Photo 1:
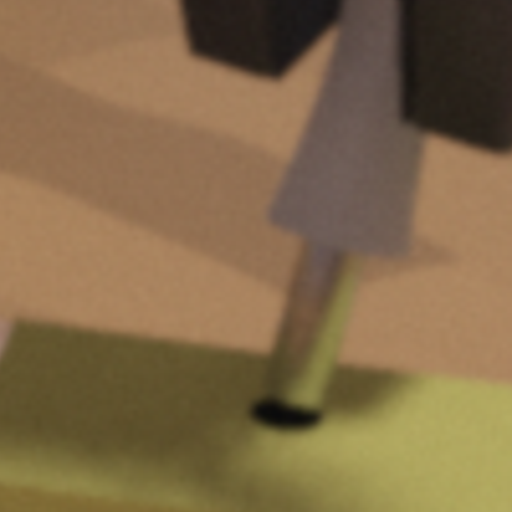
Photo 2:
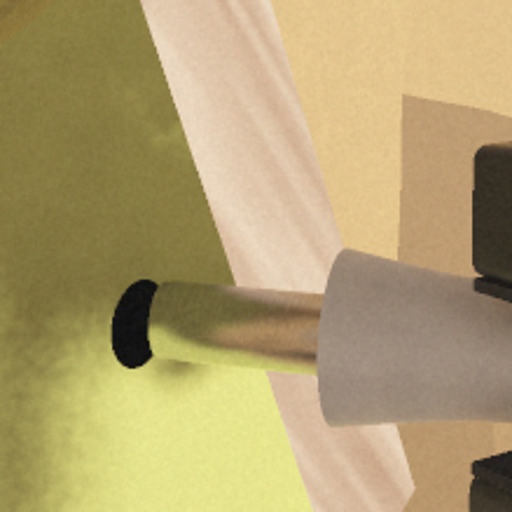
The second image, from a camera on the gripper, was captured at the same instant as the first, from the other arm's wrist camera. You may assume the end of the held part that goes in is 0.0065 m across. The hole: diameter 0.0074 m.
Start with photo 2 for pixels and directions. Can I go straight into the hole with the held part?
No. Tilt the held part's back end 5.5° toward the bottom of the picture and 15.4° nearer to the camera, pivoting on its tip. Shift the held part 0.8 mm toward the bottom of the picture and 1.2 mm nearer to the camera. Then push it straight in.
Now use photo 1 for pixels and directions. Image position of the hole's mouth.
(286, 414)
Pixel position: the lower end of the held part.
(292, 395)
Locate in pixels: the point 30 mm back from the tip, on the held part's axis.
(380, 81)
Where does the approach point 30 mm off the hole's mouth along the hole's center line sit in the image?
(326, 111)
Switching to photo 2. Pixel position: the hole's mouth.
(139, 323)
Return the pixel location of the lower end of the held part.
(162, 319)
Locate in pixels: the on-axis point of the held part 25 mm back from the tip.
(453, 347)
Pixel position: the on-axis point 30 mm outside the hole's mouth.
(457, 390)
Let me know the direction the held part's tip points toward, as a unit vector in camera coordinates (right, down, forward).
[-0.95, -0.01, 0.30]
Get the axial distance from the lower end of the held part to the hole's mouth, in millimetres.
1.4 mm
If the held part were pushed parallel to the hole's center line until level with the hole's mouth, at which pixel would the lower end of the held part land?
(149, 316)
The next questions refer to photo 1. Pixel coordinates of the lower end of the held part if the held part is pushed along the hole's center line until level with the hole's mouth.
(291, 408)
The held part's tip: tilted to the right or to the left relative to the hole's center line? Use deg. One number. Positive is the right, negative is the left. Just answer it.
-8.0
